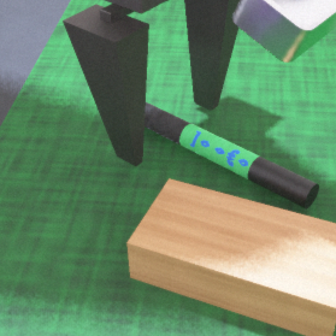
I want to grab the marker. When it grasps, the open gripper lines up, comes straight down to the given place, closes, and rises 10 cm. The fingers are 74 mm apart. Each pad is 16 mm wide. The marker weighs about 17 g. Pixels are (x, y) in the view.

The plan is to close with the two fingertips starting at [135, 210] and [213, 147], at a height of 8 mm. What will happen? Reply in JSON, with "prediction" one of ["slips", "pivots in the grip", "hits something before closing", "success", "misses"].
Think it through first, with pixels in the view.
Way in: a finger hits the marker at [205, 134].
Answer: {"prediction": "hits something before closing"}
